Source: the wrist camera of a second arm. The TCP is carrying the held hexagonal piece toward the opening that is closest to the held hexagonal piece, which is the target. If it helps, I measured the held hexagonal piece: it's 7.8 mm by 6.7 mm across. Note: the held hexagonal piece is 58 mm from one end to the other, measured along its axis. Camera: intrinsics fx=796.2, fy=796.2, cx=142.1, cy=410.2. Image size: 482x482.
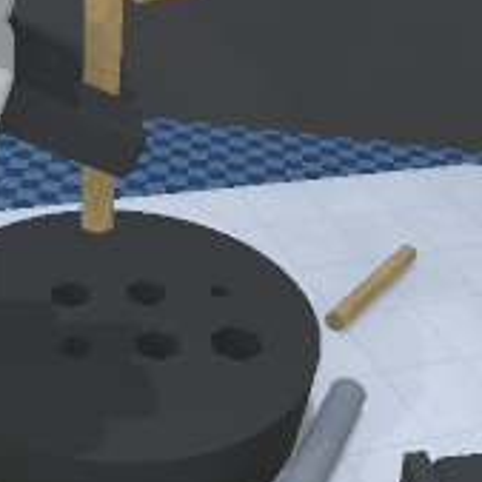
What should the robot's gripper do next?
Move the held hexagonal piece 4.2 mm left and 3.8 mm away from the camera. Then push it straight in.
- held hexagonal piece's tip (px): [96, 224]
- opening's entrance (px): [76, 347]
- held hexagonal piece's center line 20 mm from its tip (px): [99, 139]
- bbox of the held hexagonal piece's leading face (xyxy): [81, 216, 112, 233]
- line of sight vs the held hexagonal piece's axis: 59°
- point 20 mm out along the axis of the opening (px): [77, 283]
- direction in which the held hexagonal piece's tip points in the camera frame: [-0.07, 0.72, 0.69]
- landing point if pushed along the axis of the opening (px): [92, 357]
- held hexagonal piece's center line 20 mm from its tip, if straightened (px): [99, 139]
